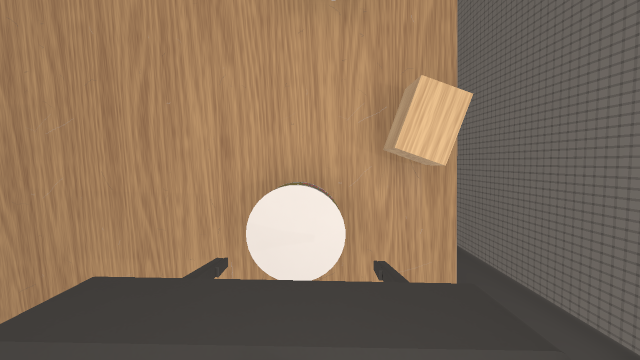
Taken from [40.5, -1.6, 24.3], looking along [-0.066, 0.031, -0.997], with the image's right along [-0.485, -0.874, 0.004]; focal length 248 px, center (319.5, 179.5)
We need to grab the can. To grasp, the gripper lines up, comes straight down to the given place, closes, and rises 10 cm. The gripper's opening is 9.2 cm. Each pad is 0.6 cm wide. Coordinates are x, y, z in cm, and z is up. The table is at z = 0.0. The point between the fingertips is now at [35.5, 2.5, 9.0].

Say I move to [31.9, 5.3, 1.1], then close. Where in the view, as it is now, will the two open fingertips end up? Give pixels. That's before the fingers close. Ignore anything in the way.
[252, 273] and [348, 275]

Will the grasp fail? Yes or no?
Yes
